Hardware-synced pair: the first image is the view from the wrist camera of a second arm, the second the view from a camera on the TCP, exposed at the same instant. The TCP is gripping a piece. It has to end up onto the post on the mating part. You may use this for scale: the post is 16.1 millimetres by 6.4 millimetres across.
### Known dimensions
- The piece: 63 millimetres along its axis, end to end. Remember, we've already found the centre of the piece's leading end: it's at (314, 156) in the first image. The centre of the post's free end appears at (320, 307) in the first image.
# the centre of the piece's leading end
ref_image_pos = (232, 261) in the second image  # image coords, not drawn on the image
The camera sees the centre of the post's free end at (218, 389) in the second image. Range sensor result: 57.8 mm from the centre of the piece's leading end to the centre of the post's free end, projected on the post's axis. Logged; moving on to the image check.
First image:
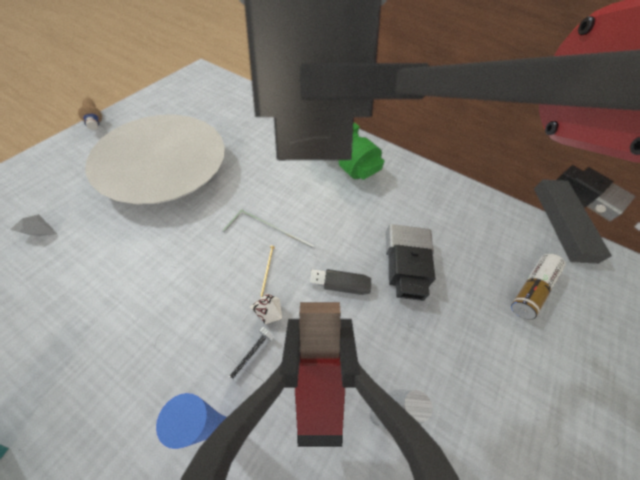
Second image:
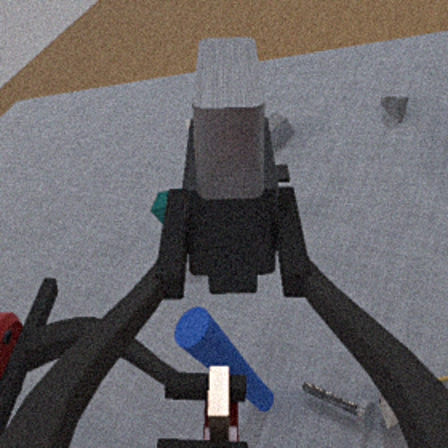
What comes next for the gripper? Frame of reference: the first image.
Move the piece 1.8 mm right and 5.8 mm towards the camera. Then slide it straight on.
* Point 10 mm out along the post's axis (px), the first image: (320, 287)
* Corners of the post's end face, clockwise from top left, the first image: (300, 302), (339, 302), (340, 313), (299, 313)
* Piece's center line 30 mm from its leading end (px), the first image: (313, 45)
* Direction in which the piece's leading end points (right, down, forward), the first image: [0.00, 0.88, 0.47]
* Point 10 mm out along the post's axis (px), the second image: (217, 371)
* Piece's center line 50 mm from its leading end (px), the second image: (228, 114)
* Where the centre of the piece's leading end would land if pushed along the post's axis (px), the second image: (235, 384)
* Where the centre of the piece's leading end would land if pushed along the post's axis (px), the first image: (315, 298)
